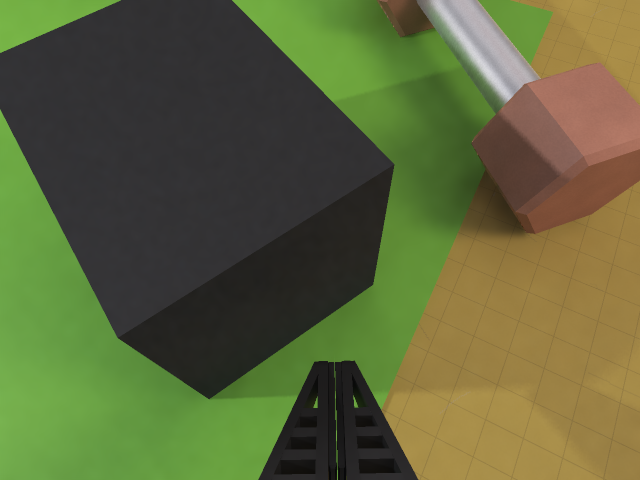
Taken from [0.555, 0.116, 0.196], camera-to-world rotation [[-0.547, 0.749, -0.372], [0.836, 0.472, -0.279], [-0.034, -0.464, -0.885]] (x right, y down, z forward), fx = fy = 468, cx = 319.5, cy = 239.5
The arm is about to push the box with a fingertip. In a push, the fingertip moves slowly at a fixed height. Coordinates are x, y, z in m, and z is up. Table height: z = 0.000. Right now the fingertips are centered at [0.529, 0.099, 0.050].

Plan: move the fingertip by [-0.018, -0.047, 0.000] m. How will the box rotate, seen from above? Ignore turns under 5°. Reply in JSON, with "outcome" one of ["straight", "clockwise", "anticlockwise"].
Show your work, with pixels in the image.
The push goes from [334, 368] to [248, 251].
In the image, it goes mostly up.
The center of mass is at [204, 190]. Projected to the push's height, it's at [200, 181].
The push's line passes through the center of mass.
Pushing up, through the center of mass, slides it with almost no turn.
Answer: {"outcome": "straight"}
